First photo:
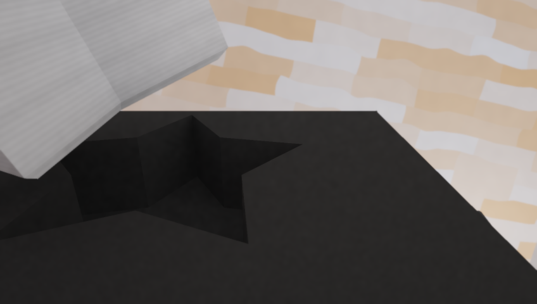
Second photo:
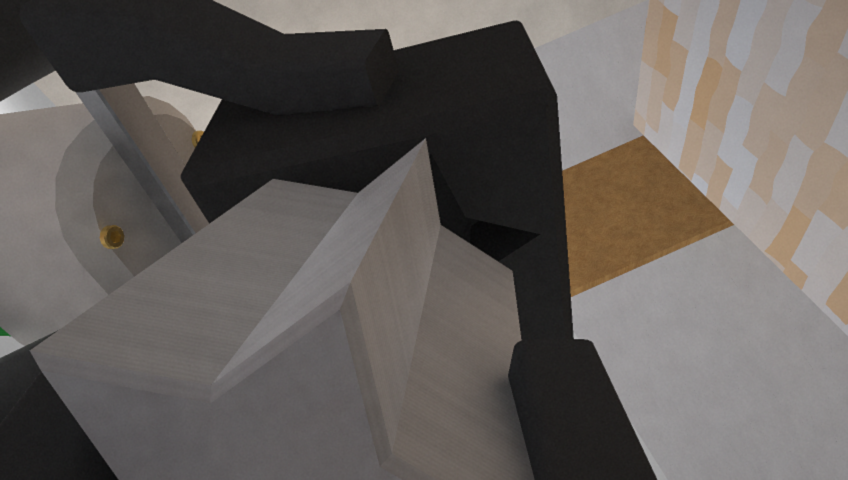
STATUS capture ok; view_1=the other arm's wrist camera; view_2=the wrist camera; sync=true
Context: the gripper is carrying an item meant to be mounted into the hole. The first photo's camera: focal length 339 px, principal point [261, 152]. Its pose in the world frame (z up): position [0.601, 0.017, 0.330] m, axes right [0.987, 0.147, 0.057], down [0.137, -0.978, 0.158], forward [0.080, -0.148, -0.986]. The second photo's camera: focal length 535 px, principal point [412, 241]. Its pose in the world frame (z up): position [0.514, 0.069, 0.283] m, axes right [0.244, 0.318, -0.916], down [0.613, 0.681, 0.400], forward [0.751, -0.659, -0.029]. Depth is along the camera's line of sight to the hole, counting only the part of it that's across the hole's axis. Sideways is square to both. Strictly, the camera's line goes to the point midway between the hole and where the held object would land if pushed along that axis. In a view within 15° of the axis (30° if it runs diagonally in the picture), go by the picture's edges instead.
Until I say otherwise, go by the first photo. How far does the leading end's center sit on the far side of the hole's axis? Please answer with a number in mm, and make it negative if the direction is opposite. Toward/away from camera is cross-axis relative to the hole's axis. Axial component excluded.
-0.5

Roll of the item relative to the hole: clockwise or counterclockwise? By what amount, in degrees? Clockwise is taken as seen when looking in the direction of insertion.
15° clockwise

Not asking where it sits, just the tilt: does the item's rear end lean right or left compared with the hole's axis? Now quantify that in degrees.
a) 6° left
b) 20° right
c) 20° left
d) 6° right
c

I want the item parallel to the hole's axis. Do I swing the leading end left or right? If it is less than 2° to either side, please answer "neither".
Left

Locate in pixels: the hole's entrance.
[163, 162]

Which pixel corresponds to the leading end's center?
[74, 118]

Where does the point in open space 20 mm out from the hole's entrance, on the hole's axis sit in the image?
[143, 16]

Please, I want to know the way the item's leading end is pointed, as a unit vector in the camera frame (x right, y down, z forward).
[0.36, 0.82, 0.44]

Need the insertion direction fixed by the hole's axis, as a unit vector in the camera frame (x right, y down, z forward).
[0.00, 0.91, 0.42]

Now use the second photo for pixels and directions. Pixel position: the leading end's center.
[381, 258]

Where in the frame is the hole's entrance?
[419, 257]

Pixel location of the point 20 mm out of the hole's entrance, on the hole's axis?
[422, 344]

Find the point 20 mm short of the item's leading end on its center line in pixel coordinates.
[354, 319]

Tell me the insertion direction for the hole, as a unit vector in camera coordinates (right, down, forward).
[-0.02, -0.66, 0.75]

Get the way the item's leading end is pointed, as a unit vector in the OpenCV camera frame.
[0.12, -0.36, 0.92]

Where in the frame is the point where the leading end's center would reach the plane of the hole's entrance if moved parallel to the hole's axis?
[382, 225]

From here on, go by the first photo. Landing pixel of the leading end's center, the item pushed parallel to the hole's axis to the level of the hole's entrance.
[88, 177]
